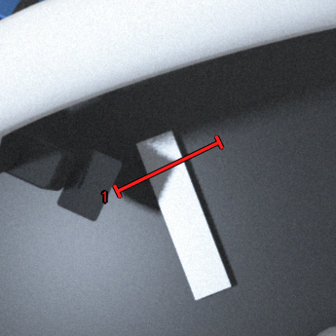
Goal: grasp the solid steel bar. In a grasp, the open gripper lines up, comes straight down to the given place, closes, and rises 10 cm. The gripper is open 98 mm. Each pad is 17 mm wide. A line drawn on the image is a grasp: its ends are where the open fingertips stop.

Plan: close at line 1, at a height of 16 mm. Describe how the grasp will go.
It swings in the fingers, since they grip too far from its center of mass.
